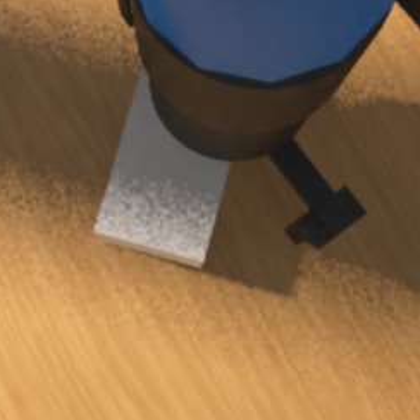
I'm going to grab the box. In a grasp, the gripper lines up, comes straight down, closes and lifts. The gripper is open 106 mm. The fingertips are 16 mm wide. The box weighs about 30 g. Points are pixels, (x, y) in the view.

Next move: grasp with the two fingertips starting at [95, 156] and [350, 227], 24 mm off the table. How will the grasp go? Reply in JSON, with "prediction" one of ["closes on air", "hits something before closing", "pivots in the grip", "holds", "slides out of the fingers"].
{"prediction": "holds"}
